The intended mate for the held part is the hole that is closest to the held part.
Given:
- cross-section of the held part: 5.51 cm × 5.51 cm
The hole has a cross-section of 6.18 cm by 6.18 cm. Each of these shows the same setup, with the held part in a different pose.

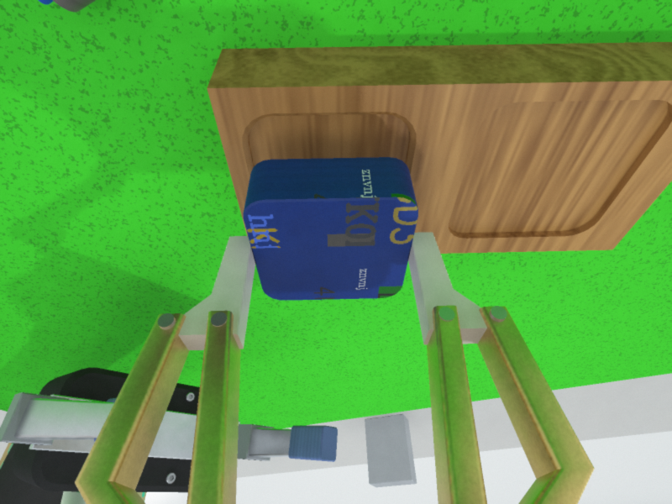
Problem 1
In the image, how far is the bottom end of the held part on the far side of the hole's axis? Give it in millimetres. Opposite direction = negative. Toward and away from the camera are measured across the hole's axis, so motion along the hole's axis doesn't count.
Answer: 0.0
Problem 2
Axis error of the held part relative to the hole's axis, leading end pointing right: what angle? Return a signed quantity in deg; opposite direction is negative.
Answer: 0
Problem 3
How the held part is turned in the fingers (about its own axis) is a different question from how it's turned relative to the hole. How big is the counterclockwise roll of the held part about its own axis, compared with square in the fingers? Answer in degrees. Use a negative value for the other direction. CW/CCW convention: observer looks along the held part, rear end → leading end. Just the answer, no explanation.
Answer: 0
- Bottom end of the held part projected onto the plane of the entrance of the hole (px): (330, 184)
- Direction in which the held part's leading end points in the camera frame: [-0.02, -0.77, 0.64]

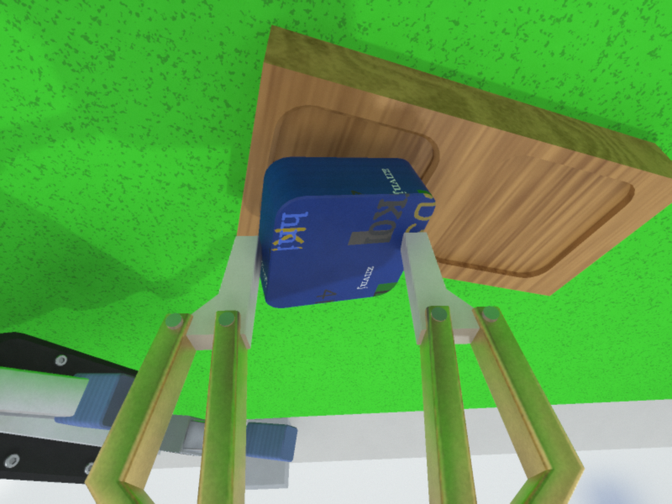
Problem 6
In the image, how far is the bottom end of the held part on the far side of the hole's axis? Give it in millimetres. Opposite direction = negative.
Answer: -1.8
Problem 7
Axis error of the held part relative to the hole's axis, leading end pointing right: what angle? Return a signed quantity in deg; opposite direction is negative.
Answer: -16
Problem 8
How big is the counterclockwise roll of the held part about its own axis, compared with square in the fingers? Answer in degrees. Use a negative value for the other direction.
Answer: -13
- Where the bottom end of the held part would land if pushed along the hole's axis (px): (330, 185)
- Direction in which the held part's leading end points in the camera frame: [-0.29, -0.73, 0.62]

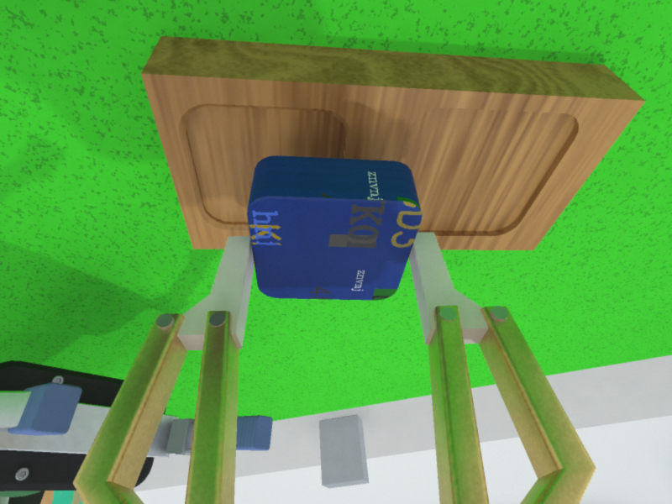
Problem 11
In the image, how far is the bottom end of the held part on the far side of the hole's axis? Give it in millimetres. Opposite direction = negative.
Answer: -1.8
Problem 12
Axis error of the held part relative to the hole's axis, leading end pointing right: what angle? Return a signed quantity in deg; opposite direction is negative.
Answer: 3
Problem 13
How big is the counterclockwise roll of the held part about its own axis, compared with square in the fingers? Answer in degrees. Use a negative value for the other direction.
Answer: -4
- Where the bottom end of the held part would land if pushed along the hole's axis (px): (327, 174)
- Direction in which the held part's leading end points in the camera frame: [-0.02, -0.77, 0.64]
